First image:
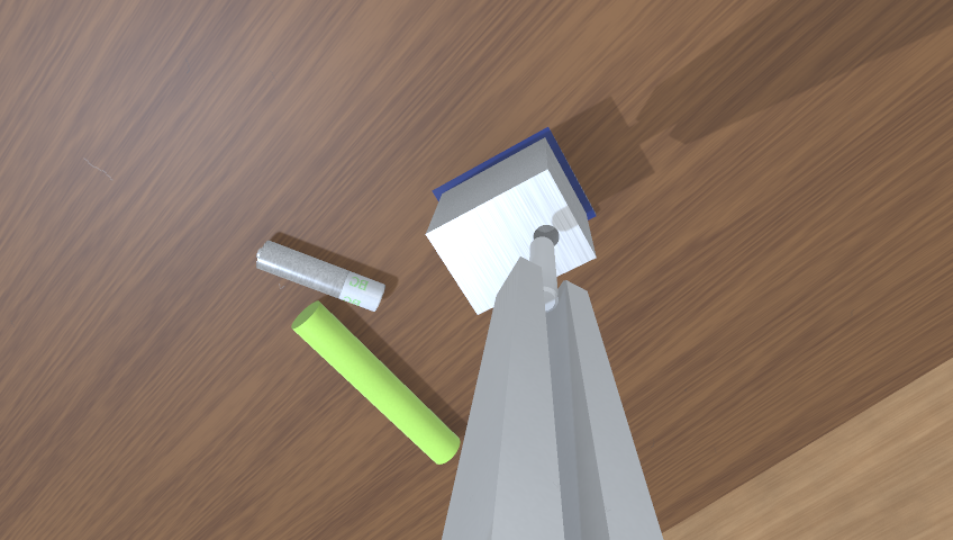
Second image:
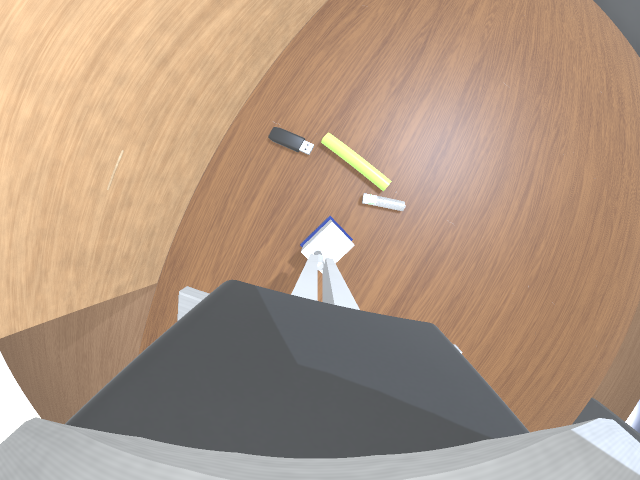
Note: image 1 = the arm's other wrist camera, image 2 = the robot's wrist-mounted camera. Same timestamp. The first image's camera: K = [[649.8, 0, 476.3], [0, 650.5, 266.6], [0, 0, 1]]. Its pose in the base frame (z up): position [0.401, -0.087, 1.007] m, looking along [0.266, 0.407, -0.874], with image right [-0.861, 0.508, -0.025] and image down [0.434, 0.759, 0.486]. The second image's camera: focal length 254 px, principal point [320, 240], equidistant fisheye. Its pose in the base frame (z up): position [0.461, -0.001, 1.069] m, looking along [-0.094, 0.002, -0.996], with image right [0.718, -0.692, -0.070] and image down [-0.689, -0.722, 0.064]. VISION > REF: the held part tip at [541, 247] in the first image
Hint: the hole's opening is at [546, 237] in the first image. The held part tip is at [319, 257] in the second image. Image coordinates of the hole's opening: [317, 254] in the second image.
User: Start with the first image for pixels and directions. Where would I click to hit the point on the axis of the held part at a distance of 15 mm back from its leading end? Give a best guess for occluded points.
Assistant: [542, 270]
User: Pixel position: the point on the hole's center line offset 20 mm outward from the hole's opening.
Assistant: [548, 265]
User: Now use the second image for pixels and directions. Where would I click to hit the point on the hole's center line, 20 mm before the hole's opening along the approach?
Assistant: [317, 259]
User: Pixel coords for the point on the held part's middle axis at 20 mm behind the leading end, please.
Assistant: [319, 262]
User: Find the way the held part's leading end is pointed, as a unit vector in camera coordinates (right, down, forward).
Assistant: [0.00, -0.14, 0.99]
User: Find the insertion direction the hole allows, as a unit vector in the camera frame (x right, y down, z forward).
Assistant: [0.00, -0.14, 0.99]
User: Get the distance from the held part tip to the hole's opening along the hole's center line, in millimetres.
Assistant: 10.5
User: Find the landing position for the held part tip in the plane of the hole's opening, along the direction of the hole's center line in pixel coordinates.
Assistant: [319, 255]
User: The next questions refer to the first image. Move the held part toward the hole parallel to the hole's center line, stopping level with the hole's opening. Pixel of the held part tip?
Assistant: [541, 232]
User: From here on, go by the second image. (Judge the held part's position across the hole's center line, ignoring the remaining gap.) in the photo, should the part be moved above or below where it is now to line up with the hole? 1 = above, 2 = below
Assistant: 1
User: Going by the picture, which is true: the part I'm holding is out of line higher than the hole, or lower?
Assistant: lower
